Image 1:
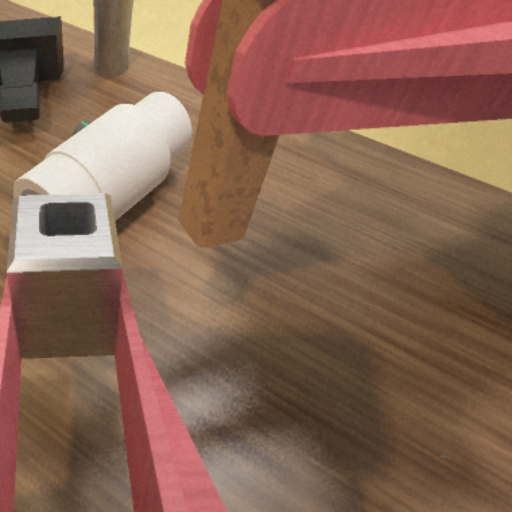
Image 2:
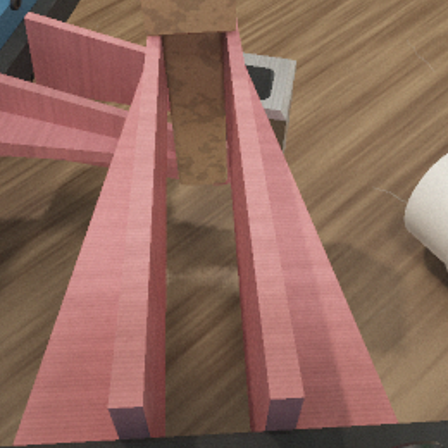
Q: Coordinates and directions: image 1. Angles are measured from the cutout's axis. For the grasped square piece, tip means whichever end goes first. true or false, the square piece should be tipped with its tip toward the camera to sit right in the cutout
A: true
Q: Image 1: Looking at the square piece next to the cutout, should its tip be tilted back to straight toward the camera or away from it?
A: Its tip should be tilted back toward the camera.
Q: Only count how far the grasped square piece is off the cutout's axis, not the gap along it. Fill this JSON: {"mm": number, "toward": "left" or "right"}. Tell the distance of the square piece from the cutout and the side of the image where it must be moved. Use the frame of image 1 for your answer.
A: {"mm": 30.3, "toward": "left"}
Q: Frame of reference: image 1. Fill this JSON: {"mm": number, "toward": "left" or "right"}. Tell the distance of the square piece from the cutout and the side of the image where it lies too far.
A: {"mm": 30.3, "toward": "right"}
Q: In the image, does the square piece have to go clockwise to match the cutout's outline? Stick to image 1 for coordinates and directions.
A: Yes.
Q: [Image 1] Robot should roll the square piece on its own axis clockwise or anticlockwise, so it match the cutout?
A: clockwise
